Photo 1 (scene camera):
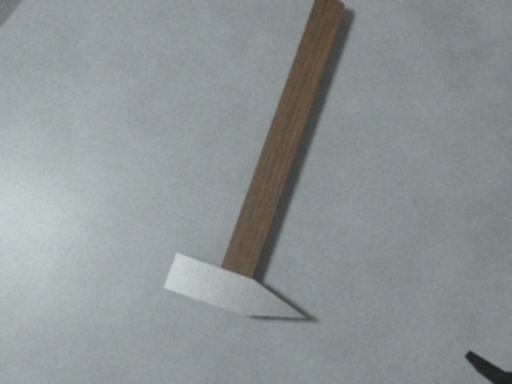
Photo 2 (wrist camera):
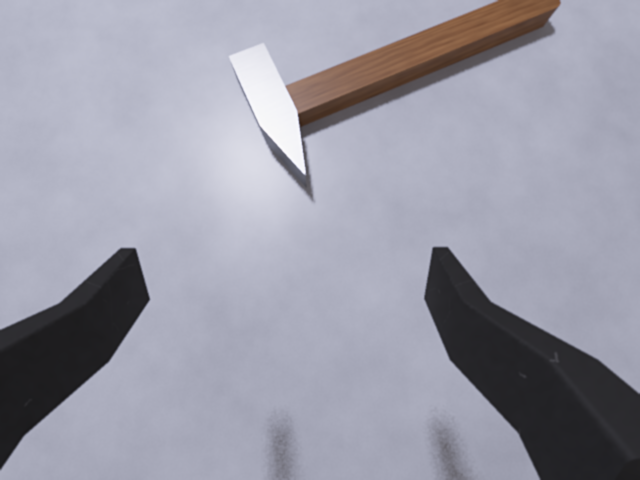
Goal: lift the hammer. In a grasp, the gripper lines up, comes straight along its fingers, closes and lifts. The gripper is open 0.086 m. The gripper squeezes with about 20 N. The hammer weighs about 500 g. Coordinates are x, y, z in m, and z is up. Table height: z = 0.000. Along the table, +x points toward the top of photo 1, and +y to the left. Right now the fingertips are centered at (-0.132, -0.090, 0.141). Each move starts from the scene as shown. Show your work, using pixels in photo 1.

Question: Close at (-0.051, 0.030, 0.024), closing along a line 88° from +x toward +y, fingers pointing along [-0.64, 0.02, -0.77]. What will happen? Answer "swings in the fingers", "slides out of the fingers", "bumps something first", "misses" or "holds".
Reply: Open fingertips: (155, 278) and (276, 283)
Their height above the table: 0.024 m
Way in: clear.
The fingers overlap it by 0.010 m from their tips.
They meet a corner or a slope.
That's too steep for friction to hold.
Answer: slides out of the fingers

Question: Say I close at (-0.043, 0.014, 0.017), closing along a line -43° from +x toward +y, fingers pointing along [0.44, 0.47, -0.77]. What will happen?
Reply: Open fingertips: (197, 314) and (279, 227)
Their height above the table: 0.017 m
Way in: clear.
The fingers overlap it by 0.020 m from their tips.
They meet a corner or a slope.
That's too steep for friction to hold.
Answer: It slips out of the fingers as they lift.
